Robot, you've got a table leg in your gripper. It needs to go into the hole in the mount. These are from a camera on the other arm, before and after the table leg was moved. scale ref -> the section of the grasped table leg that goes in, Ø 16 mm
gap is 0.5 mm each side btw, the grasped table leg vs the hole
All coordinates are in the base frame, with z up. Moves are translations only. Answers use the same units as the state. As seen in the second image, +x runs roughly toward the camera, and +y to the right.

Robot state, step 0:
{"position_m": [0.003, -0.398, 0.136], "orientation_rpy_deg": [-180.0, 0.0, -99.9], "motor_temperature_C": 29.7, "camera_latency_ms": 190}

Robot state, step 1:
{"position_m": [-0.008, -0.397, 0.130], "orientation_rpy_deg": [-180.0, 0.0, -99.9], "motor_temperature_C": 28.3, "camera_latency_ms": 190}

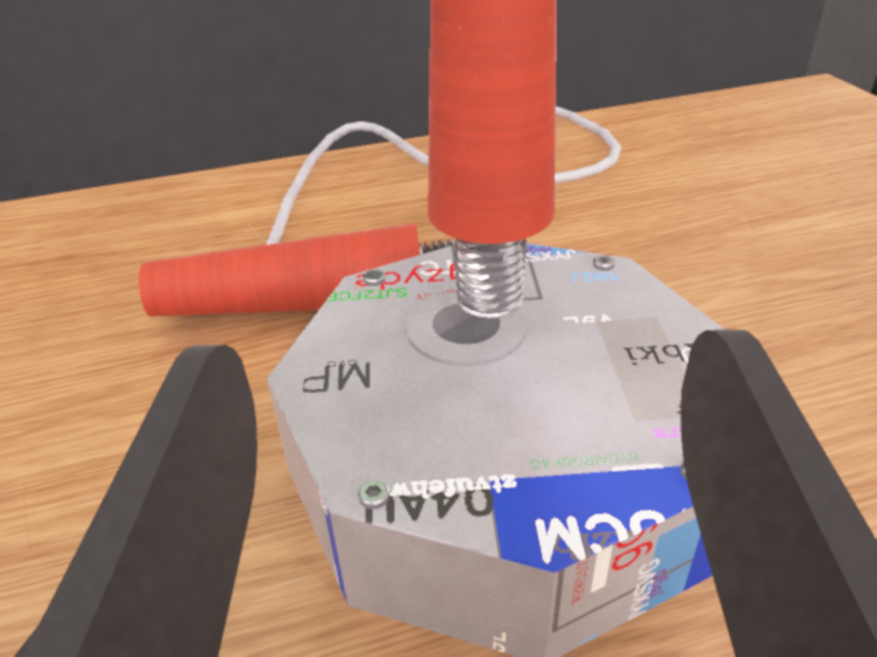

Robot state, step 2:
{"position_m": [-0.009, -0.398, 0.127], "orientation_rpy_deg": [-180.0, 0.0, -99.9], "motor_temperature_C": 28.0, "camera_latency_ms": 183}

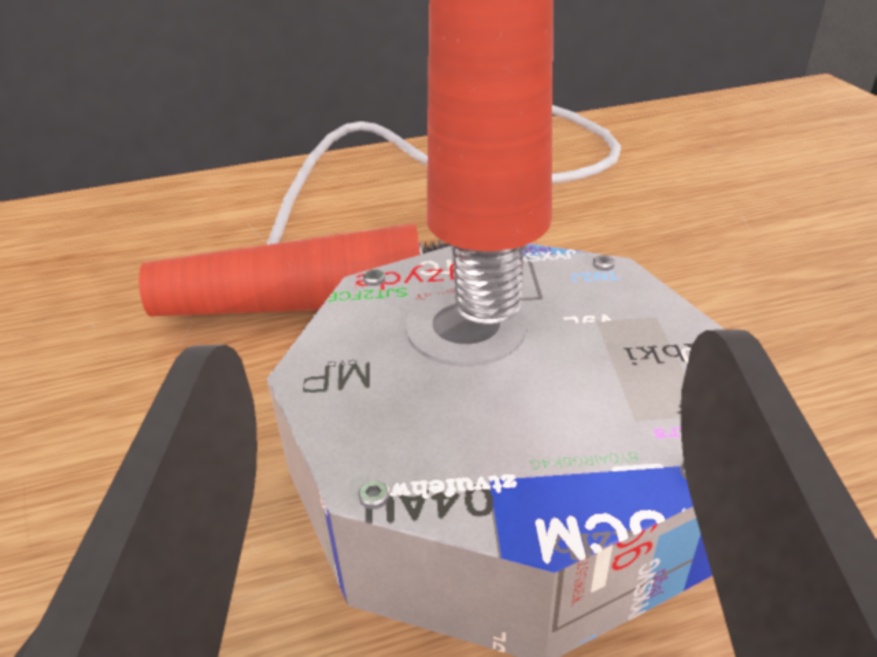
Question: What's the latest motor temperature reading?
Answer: 28.0 C
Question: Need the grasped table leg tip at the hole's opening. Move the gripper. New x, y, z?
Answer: [-0.013, -0.403, 0.119]
